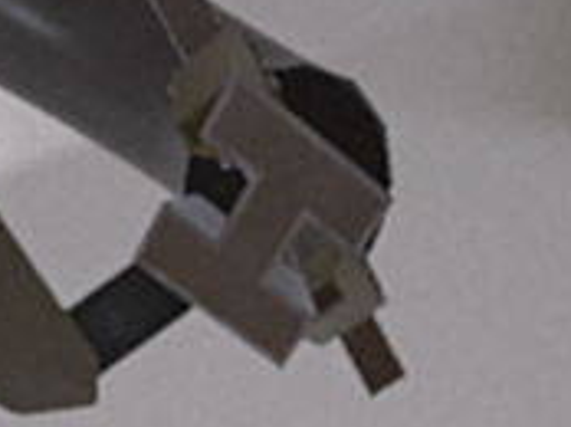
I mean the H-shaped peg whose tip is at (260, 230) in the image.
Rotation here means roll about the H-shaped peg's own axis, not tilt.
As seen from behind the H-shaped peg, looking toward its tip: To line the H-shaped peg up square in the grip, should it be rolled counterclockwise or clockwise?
Counterclockwise
